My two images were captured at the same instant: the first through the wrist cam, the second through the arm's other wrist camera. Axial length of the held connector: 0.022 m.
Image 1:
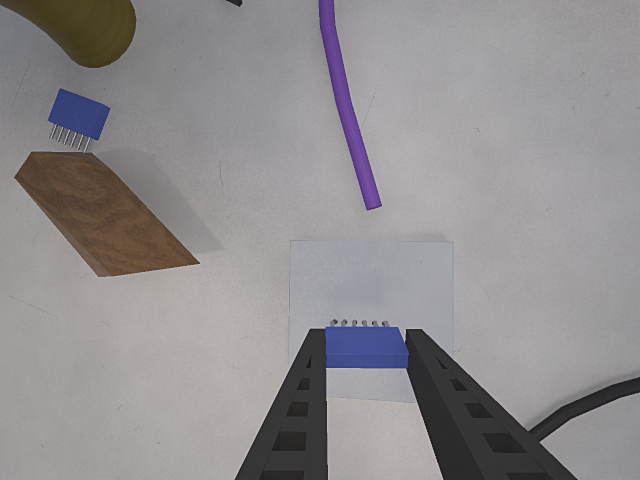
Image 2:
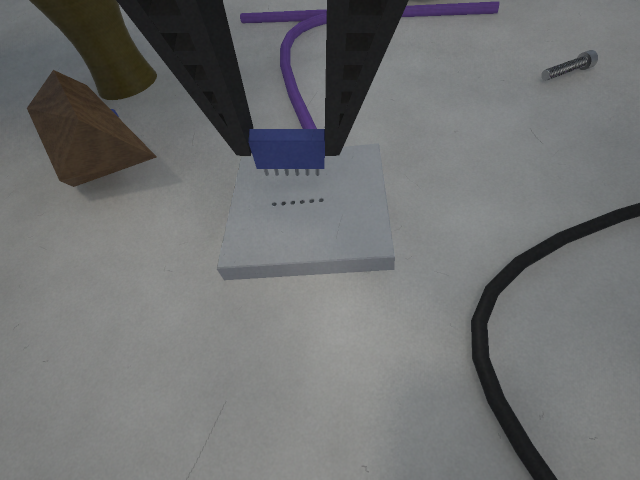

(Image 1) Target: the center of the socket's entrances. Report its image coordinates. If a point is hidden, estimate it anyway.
(359, 322)

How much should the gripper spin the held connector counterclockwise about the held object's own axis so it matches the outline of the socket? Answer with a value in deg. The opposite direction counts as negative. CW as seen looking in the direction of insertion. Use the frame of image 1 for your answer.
0

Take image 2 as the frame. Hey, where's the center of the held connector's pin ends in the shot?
(292, 174)

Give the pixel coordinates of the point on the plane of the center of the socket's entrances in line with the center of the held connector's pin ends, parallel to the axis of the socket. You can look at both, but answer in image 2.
(298, 197)

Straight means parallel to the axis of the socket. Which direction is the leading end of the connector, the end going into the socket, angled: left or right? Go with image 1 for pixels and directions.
left

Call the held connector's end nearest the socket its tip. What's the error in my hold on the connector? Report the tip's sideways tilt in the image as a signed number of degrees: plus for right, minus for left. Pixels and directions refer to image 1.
-7°

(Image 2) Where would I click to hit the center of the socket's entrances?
(297, 202)

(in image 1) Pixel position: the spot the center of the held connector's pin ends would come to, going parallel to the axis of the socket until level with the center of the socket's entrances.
(360, 316)

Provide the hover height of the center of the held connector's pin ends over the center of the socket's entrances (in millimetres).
12 mm

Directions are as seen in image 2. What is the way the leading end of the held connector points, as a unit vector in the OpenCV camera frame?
[0.00, 0.35, 0.94]

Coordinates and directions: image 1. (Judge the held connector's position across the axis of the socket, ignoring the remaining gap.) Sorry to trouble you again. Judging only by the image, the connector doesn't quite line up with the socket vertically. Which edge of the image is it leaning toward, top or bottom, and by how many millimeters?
Top, 2 mm

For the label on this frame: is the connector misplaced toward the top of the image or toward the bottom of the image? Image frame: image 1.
Top

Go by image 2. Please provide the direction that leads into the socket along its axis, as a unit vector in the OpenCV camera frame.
[0.13, 0.60, 0.79]

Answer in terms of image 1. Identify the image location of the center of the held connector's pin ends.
(359, 322)

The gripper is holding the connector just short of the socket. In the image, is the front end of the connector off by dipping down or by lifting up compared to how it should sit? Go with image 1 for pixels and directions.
up

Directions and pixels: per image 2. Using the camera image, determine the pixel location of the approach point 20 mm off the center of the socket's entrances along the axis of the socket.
(286, 159)

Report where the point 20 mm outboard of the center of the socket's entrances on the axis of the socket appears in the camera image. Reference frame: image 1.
(357, 335)

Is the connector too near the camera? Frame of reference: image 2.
No

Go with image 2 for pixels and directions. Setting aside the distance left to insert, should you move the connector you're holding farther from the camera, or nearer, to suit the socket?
Nearer
